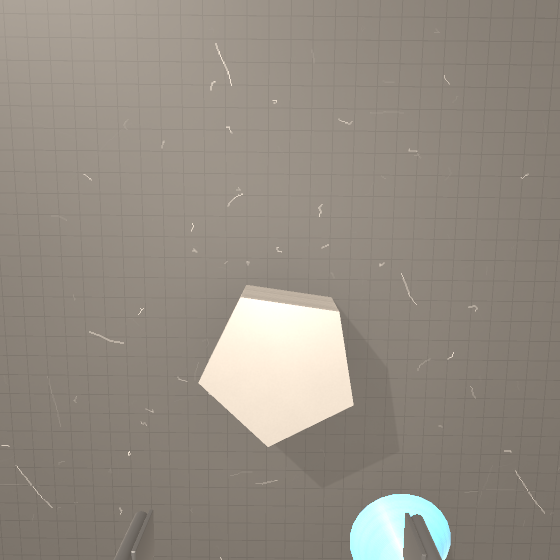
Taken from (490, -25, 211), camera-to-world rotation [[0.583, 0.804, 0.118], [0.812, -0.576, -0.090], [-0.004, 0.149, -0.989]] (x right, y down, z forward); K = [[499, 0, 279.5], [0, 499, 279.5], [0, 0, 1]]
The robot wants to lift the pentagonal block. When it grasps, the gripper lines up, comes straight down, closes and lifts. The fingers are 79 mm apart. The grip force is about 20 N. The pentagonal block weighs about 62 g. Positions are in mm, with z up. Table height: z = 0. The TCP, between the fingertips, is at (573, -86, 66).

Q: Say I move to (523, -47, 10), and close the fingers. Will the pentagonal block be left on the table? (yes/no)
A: no
